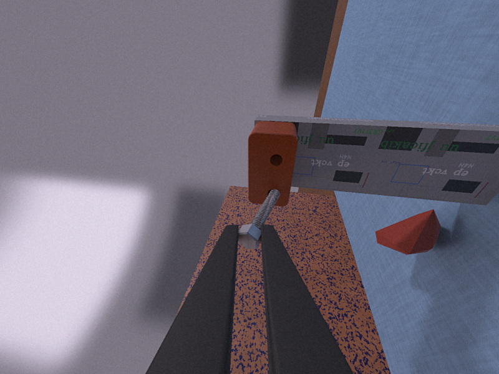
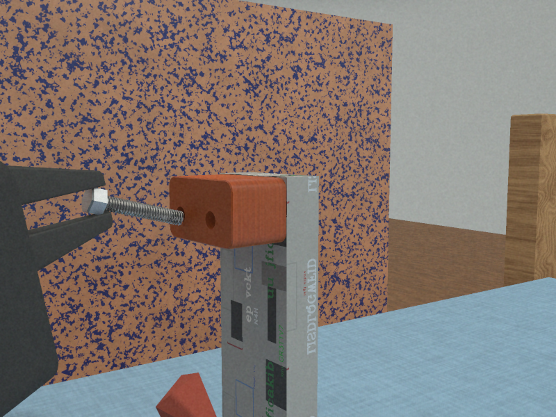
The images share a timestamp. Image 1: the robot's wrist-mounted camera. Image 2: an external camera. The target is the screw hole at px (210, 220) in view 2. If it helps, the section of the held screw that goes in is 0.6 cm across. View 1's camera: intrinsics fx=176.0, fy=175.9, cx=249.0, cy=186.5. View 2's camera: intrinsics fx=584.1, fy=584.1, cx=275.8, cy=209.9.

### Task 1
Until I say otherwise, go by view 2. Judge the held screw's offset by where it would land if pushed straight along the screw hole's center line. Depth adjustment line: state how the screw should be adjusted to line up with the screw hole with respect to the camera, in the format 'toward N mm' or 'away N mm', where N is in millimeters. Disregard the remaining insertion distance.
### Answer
toward 20.7 mm
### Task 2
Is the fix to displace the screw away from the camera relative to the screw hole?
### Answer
No
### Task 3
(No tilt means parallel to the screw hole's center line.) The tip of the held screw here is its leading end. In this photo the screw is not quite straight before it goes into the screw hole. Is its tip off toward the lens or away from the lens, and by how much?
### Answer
Away from the lens, 2°
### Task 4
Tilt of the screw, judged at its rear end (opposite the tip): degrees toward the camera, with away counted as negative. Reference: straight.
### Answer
2°
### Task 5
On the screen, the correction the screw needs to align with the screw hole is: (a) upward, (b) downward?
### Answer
(b) downward
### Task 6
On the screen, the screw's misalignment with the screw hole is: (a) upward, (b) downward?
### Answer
(a) upward
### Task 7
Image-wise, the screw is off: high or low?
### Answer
High
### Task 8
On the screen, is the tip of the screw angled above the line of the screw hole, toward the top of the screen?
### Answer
No
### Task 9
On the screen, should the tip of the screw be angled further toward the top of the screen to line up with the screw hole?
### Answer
Yes
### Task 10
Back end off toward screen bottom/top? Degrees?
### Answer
Toward screen top, 14°
